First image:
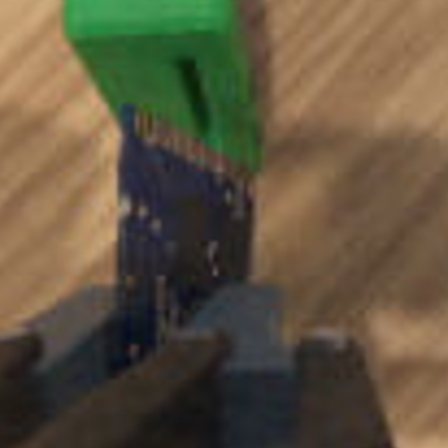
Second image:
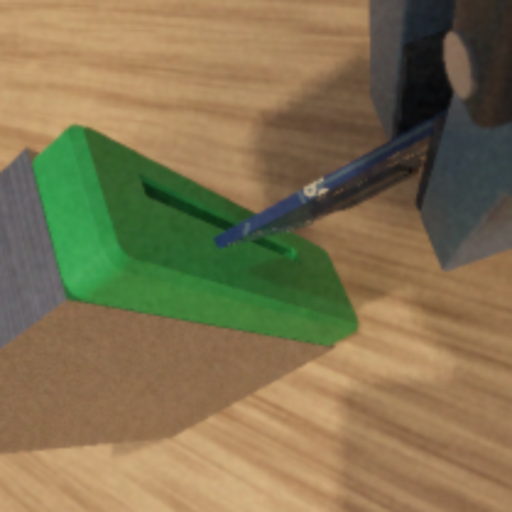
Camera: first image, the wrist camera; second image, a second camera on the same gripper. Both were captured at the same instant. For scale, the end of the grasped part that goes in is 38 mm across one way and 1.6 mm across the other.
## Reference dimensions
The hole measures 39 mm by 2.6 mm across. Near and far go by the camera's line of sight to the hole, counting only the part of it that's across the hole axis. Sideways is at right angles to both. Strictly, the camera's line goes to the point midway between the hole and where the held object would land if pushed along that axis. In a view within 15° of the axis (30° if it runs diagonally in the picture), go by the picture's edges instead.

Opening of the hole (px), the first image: (201, 110)
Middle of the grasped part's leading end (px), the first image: (195, 140)
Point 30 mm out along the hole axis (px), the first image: (216, 303)
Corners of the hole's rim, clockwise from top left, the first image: (173, 59), (193, 58), (222, 150), (206, 151)
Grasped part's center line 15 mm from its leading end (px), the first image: (193, 234)
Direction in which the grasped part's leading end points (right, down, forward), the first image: [0.00, -1.00, 0.09]
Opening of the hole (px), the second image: (234, 226)
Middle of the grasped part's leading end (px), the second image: (268, 231)
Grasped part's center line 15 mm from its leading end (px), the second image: (350, 188)
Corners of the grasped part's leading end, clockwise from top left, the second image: (212, 238), (302, 219), (306, 227), (218, 249)
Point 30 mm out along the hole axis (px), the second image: (399, 111)
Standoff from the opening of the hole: 3 mm
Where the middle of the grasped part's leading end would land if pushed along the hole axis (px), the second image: (253, 241)
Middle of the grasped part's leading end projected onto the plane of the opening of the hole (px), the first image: (193, 121)

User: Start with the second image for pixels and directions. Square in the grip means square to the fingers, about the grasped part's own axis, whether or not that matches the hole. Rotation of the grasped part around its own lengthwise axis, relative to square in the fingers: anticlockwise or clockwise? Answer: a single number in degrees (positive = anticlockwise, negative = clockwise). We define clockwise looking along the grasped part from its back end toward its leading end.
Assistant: 18

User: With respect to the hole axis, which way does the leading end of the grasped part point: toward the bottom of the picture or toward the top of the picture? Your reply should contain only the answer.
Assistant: Up

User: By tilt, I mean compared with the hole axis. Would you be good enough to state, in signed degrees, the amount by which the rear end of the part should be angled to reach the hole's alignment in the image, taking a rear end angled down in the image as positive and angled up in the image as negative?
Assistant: -6°

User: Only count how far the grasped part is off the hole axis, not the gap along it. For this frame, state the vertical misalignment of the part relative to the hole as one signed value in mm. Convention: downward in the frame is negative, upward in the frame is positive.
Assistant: -4 mm

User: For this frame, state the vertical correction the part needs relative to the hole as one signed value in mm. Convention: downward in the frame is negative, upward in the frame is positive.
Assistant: +4 mm

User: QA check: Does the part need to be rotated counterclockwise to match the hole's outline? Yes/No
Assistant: No

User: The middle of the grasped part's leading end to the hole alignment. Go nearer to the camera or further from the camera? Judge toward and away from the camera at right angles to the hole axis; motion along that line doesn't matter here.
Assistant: Nearer

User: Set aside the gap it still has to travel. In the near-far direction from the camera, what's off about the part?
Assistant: It's too far from the camera.

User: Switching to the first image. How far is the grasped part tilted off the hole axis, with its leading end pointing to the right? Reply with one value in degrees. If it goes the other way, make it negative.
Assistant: 5

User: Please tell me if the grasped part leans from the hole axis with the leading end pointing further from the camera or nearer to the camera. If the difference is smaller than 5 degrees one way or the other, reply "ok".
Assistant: ok

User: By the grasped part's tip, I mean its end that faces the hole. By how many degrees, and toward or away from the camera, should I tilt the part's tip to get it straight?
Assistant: 2 degrees, away from the camera.
